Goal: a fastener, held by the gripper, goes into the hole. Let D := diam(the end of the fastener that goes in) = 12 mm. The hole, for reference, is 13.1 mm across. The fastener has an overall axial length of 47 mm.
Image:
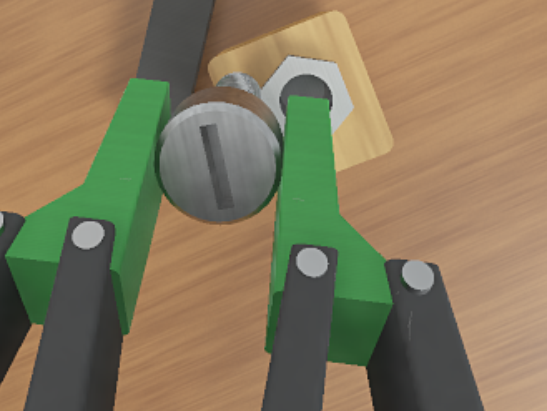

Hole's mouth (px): (306, 100)
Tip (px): (237, 94)
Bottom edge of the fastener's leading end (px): (238, 117)
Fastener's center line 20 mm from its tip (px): (230, 119)
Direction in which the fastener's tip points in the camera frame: [0.07, -0.19, 0.98]
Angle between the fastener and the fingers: 31.2 deg
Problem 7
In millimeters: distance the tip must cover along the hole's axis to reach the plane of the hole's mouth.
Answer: Can't tell exactly from nearly end-on: probably 0 to 5 mm. A look from the side would help.
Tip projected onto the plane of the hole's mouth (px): (238, 94)
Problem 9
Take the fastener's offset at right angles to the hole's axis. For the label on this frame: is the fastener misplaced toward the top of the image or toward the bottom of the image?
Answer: Top
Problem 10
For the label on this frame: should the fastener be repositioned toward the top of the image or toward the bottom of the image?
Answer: Bottom
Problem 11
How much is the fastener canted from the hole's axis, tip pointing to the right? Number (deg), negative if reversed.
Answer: +1.4
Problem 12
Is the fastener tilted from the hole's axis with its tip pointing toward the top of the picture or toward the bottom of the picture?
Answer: Up
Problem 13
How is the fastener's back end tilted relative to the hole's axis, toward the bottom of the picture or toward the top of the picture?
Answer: Down
